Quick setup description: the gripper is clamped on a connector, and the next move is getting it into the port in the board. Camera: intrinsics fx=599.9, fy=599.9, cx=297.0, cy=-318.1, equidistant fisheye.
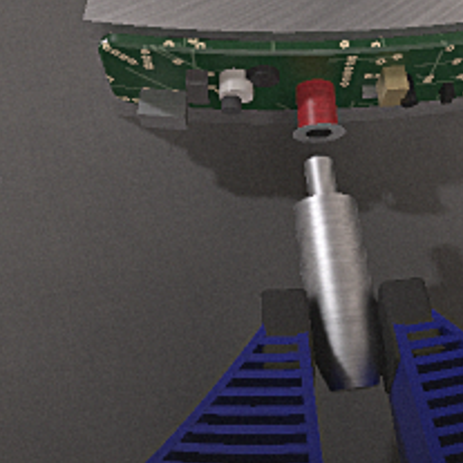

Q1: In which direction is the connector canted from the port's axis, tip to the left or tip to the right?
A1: Left
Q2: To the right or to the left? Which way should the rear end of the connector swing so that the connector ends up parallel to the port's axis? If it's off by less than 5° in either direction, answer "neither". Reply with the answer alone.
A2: neither
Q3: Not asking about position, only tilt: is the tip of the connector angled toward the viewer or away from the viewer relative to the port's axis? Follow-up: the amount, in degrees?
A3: 6.0° away
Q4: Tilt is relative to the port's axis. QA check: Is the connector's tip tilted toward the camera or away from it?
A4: The tip is tilted 6.0° away from the camera.
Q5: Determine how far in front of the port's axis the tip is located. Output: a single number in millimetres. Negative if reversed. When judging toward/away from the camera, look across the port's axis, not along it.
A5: 6.6
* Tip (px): (317, 159)
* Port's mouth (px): (319, 133)
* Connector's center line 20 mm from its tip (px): (330, 245)
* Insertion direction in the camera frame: [-0.06, -0.40, 0.91]
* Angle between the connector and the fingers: 16.7°
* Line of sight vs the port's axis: 67.1°
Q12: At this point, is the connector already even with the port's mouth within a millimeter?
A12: No
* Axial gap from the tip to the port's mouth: 8.9 mm
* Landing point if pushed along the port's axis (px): (314, 122)
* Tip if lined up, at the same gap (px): (322, 168)
